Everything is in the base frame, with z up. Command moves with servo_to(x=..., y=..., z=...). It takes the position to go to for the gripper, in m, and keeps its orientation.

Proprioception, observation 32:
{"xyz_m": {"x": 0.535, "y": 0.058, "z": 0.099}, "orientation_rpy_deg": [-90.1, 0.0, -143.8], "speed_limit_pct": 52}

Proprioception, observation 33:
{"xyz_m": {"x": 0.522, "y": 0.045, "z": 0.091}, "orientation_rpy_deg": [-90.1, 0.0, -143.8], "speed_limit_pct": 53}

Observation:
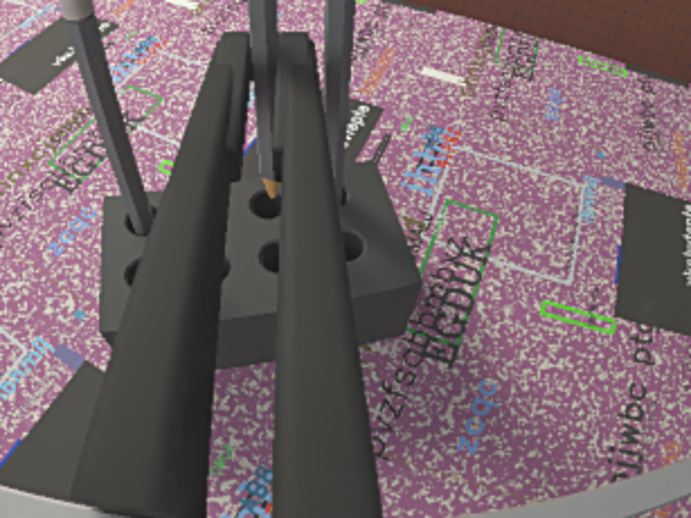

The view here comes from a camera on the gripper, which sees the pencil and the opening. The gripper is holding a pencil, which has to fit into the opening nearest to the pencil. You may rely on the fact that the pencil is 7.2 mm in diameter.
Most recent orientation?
[-90.1, 0.0, -143.8]
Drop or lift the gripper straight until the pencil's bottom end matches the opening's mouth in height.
servo_to(x=0.522, y=0.045, z=0.090)
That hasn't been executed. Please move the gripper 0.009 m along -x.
servo_to(x=0.513, y=0.045, z=0.091)
